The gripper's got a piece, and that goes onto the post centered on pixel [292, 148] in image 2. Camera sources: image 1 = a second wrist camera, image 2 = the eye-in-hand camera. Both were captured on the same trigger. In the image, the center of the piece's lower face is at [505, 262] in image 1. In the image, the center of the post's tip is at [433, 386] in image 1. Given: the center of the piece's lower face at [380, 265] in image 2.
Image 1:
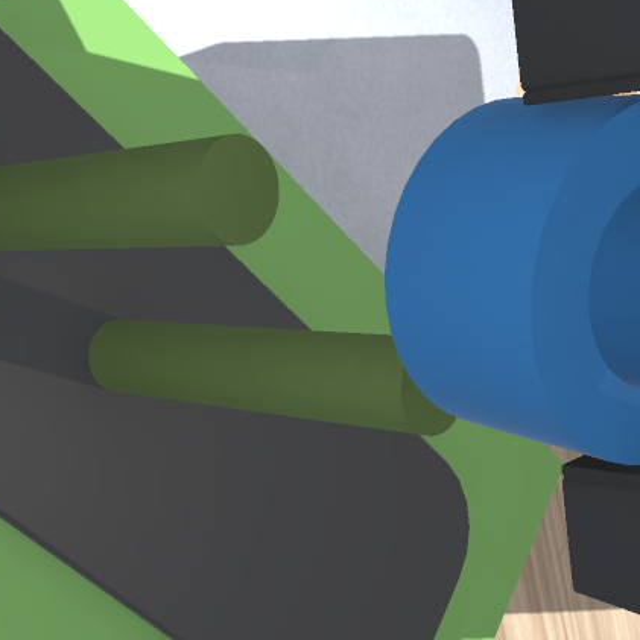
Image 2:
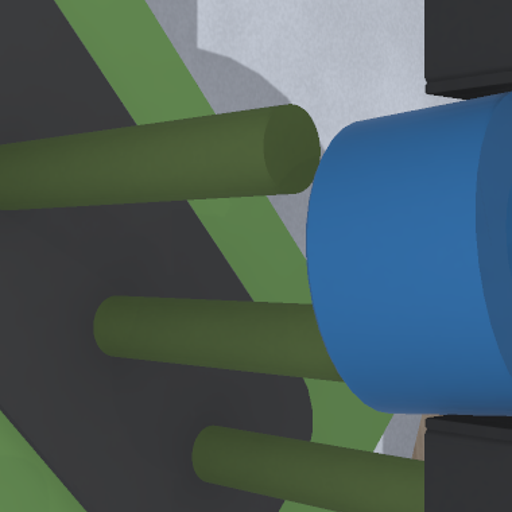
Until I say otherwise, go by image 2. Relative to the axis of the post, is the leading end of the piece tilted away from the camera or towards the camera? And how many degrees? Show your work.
If it were straight, the piece would be seen about 57° from end-on
It's seen about 64° from end-on
Its rear end leans 64 - 57 = 7° away from the camera, so its leading end points towards the camera
Final answer: 7° towards
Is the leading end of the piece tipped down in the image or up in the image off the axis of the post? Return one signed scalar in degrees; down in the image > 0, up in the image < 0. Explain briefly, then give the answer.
Leading end at [380, 265]
10 mm back along its center line: [506, 254]
If it were straight, that would be at [499, 266]
The difference has a component of 11.0 px up in the image
At about 12.97 px/mm, that's 11.0 / 12.97 = 0.8 mm
Its rear end leans asin(0.8 / 10) = 5° that way, so its leading end points down in the image
Final answer: +5
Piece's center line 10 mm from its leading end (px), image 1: [625, 277]
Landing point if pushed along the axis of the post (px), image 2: [297, 265]
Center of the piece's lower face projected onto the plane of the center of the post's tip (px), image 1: [414, 262]
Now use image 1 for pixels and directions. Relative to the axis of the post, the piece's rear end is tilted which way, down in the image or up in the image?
Down
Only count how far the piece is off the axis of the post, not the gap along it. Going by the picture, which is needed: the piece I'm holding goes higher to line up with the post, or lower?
lower
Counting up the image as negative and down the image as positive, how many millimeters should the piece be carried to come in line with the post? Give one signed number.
+10.1 mm
